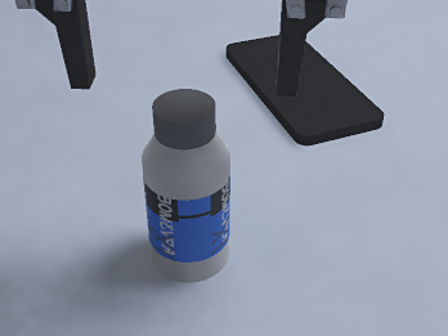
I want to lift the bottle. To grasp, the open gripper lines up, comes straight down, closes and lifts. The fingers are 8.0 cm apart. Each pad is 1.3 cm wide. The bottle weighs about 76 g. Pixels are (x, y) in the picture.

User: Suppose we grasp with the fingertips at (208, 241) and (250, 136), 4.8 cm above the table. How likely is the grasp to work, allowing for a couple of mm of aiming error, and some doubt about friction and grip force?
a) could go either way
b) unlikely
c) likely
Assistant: b
